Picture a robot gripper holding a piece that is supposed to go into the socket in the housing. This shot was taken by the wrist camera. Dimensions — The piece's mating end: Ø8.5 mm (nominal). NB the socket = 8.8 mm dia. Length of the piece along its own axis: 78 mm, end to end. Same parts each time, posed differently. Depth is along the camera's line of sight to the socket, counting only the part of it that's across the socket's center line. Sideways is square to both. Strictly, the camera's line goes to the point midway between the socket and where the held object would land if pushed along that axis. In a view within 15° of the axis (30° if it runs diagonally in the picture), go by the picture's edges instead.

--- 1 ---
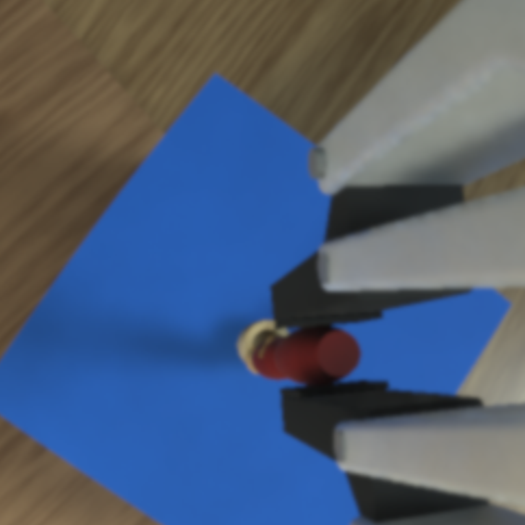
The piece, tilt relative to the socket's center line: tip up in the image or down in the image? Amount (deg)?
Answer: 0°

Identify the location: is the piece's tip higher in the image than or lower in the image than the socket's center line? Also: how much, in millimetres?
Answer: Lower, 4.6 mm

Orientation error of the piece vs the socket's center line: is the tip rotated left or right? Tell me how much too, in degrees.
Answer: 0°
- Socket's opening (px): (267, 344)
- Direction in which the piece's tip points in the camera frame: [-0.22, -0.04, 0.97]

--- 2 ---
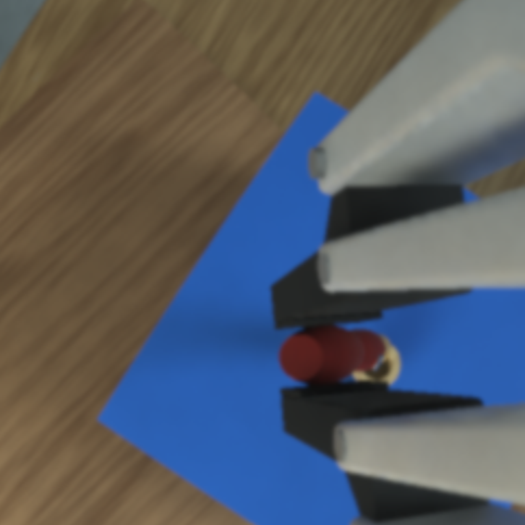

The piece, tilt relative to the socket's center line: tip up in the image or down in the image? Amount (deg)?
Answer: Up, 1°

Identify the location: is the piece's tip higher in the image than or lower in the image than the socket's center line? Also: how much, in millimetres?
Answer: Higher, 4.6 mm

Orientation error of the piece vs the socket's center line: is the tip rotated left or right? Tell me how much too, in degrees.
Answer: Right, 16°
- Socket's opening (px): (376, 364)
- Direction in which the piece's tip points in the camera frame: [0.30, -0.09, 0.95]

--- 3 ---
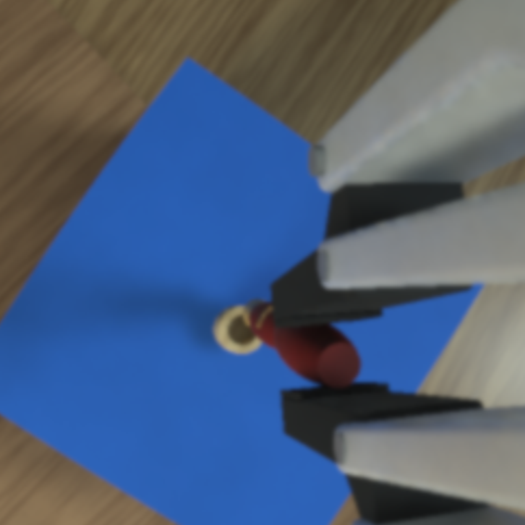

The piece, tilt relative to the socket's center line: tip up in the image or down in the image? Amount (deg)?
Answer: Up, 6°

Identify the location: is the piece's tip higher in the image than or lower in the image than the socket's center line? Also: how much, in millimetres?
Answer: Higher, 5.0 mm

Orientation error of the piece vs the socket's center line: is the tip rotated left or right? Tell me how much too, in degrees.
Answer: 0°
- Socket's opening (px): (242, 329)
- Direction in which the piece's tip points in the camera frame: [-0.24, -0.24, 0.94]

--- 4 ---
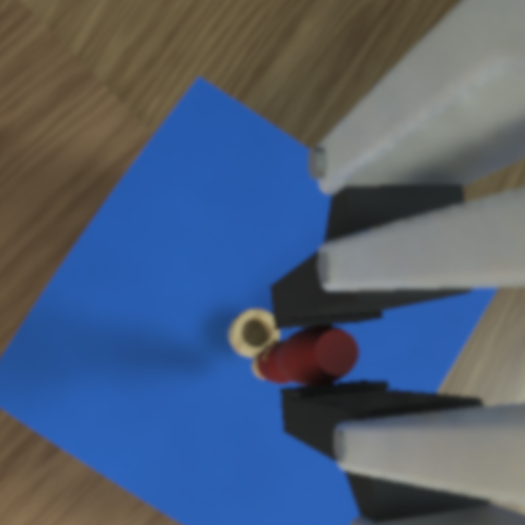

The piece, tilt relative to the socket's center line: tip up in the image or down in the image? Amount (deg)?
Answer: 0°

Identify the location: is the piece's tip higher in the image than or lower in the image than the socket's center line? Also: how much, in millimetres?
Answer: Lower, 10.2 mm

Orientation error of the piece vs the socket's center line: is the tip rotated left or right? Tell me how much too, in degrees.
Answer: 0°
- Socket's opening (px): (256, 332)
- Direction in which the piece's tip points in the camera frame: [-0.20, -0.02, 0.98]

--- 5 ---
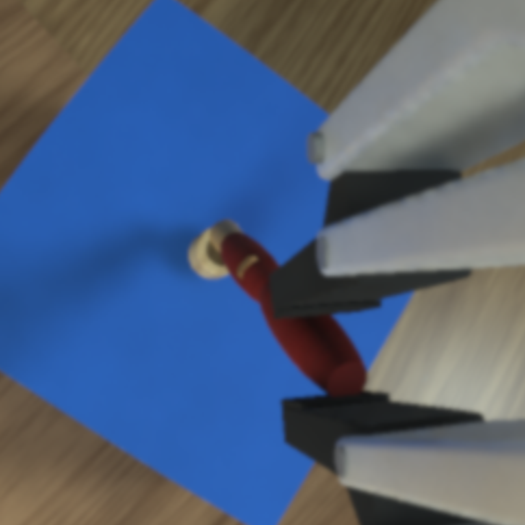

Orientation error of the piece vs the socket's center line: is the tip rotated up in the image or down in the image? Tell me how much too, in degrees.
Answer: Up, 28°
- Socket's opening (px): (221, 249)
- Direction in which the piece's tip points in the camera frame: [-0.37, -0.54, 0.75]

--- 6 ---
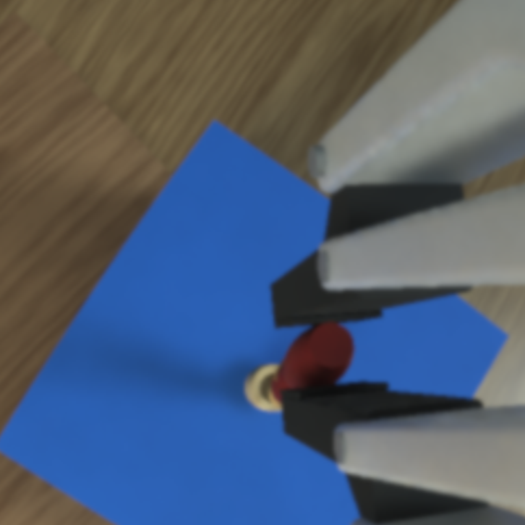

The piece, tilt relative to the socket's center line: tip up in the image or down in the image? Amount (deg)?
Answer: Down, 9°

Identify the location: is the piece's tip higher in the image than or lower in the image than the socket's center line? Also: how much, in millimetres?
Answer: Lower, 1.5 mm

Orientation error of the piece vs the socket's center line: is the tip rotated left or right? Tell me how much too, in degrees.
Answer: Right, 6°
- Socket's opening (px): (274, 387)
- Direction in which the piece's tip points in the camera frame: [-0.12, 0.11, 0.99]

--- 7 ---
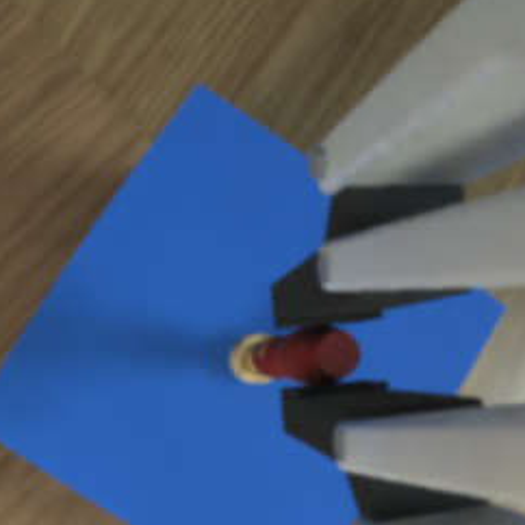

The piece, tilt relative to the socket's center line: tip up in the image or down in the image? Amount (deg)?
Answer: 0°

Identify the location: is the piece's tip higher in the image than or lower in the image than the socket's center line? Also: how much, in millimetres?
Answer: 0.0 mm

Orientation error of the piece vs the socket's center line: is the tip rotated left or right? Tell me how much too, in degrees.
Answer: 0°
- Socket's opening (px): (259, 358)
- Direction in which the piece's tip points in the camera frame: [-0.22, -0.05, 0.97]

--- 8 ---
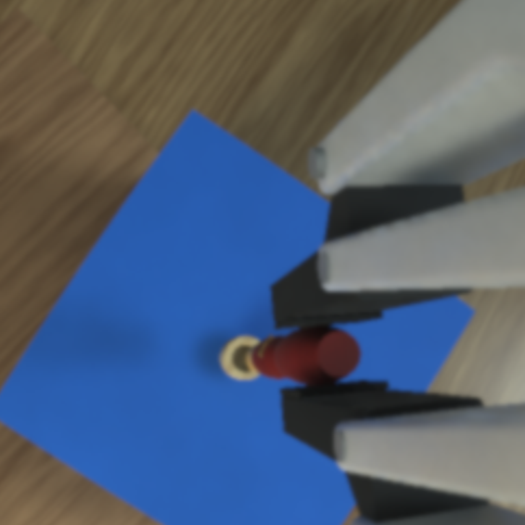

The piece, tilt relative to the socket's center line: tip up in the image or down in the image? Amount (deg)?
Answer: Down, 1°

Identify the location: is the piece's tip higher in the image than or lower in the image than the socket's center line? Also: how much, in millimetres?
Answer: Lower, 0.1 mm

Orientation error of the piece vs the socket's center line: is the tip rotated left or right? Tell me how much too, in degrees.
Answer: Left, 2°
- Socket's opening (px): (245, 357)
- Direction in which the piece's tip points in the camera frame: [-0.22, -0.05, 0.97]
